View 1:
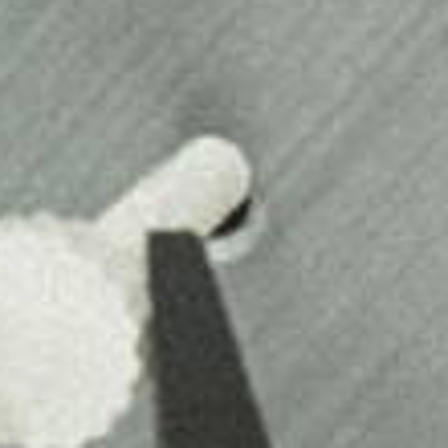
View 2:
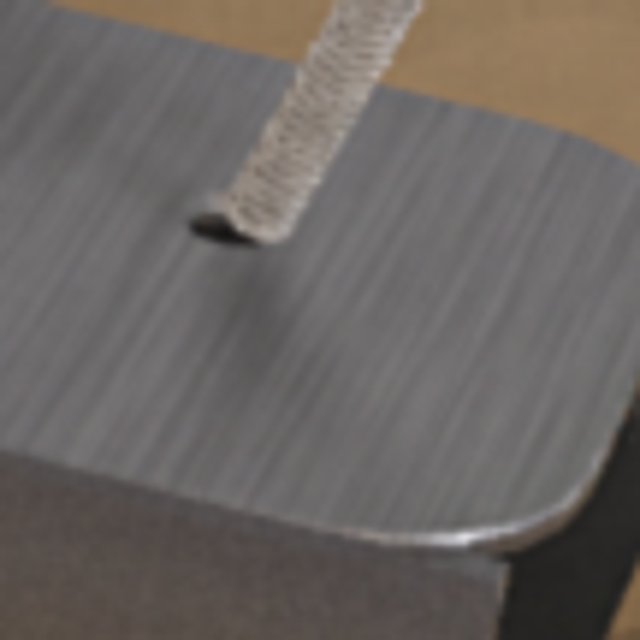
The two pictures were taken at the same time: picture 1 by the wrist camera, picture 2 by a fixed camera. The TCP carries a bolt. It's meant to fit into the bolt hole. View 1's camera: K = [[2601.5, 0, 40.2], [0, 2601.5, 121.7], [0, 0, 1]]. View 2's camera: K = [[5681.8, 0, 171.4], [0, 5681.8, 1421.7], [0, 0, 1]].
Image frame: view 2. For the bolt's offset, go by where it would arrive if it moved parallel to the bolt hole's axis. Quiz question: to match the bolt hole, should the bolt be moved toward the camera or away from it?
Away from it
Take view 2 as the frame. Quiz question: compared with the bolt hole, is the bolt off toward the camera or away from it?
Toward it
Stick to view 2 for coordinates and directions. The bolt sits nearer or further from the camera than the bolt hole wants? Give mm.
Nearer, 4.2 mm.
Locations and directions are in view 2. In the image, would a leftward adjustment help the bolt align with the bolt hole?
Yes
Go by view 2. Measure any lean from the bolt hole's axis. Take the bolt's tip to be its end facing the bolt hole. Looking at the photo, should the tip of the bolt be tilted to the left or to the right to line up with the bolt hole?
To the right.
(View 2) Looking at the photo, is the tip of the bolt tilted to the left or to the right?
To the left.
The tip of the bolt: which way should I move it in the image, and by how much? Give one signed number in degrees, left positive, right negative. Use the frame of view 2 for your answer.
-19°
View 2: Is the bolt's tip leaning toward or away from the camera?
It's leaning away from the camera.
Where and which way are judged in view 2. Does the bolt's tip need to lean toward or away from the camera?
It needs to lean toward the camera.
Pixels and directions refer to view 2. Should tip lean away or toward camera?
toward
